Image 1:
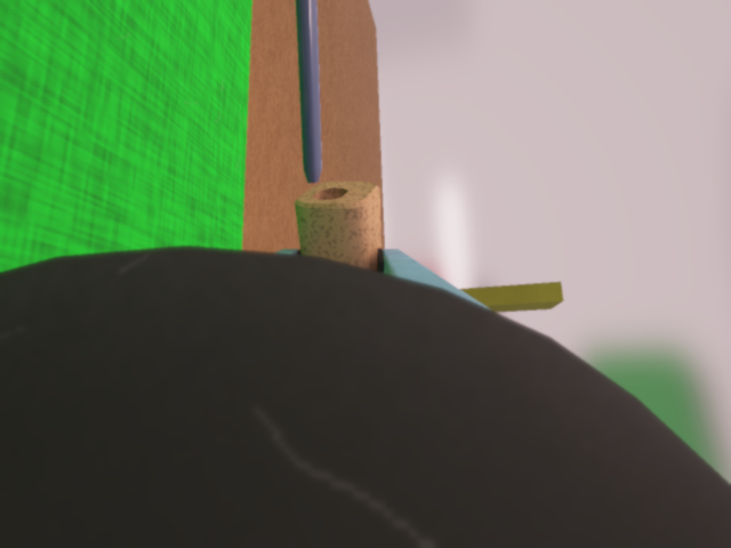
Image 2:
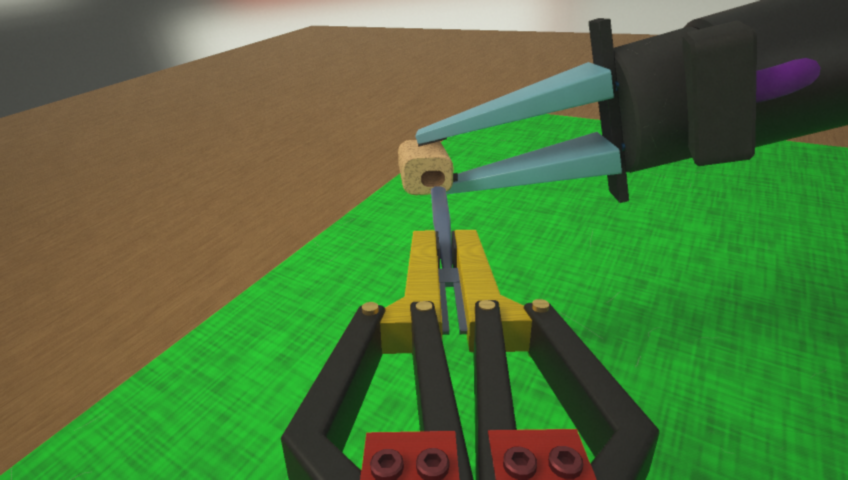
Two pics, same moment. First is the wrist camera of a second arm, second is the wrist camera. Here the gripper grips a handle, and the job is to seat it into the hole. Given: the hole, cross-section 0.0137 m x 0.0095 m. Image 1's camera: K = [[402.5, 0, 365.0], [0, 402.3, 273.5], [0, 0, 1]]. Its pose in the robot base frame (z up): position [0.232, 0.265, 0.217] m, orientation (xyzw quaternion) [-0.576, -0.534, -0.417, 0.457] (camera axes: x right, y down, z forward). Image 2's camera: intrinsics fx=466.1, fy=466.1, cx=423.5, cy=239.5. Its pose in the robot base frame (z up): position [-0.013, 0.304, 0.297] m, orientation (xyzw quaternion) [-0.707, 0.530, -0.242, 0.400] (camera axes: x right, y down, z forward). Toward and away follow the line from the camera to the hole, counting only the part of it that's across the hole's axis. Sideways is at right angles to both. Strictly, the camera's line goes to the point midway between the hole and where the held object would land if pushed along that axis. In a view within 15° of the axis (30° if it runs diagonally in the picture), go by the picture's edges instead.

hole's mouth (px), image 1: (330, 193)
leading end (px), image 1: (313, 182)
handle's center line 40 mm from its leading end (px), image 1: (307, 29)
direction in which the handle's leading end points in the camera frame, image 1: [-0.01, 0.93, 0.36]
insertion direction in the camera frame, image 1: [0.04, 0.90, 0.44]
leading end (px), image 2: (438, 188)
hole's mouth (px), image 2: (432, 178)
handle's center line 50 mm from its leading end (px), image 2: (442, 223)
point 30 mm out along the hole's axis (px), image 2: (440, 197)
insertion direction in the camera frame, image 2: [-0.11, -0.43, 0.89]
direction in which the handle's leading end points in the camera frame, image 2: [-0.01, -0.42, 0.91]
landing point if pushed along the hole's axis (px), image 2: (437, 186)
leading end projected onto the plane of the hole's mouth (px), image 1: (314, 195)

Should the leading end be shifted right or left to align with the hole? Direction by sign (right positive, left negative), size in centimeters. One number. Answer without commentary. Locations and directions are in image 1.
0.5

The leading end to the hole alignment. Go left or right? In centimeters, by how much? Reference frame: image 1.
right, 0.5 cm

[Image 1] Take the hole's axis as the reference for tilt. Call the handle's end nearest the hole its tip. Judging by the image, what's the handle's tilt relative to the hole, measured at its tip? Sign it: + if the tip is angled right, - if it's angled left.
-3°

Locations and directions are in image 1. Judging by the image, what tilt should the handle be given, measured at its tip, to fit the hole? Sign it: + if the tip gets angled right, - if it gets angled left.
3°

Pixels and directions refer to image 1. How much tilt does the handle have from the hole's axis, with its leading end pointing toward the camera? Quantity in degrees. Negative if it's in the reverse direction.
5

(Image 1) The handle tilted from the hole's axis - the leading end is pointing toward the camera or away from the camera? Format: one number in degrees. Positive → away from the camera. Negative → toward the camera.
-5

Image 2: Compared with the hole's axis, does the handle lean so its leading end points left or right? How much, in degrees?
right, 5°

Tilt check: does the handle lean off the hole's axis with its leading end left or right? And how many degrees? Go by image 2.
right, 5°
